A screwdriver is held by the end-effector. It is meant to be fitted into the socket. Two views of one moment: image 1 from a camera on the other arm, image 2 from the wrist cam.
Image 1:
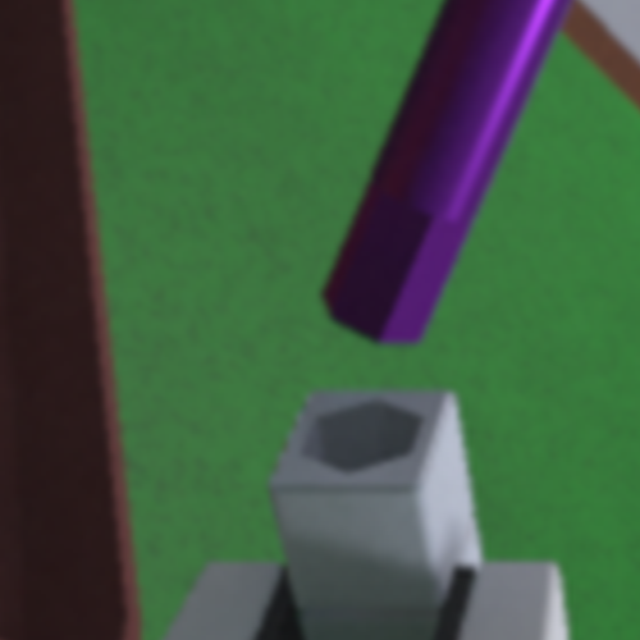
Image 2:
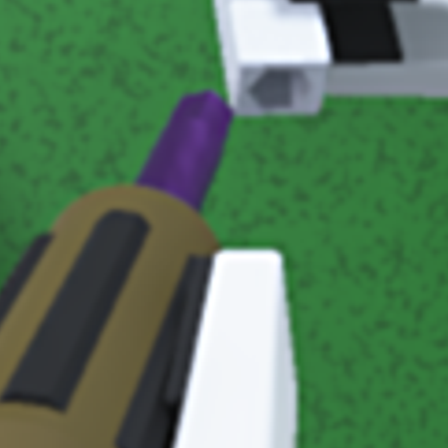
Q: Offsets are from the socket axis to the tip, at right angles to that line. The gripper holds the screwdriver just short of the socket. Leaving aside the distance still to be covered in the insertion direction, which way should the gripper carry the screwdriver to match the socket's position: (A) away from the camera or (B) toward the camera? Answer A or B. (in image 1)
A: B
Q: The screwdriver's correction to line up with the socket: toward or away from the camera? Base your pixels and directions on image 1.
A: Toward
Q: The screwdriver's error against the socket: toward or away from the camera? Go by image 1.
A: Away
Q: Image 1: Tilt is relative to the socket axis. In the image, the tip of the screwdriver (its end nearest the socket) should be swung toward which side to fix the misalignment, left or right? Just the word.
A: right
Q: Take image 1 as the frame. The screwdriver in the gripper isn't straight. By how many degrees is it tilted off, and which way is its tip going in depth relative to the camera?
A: 9.1°, tip toward the camera
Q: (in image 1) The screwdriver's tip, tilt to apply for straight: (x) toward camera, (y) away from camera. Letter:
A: y
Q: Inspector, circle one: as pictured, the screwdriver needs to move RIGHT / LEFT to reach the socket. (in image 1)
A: Left
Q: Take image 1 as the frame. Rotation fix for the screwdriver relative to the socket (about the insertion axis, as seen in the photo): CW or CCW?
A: CW
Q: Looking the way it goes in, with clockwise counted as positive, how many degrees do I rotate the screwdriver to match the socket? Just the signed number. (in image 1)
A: +22.2
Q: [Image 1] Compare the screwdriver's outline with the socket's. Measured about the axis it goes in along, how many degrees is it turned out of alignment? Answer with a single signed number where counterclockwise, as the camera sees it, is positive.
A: +22.2 degrees
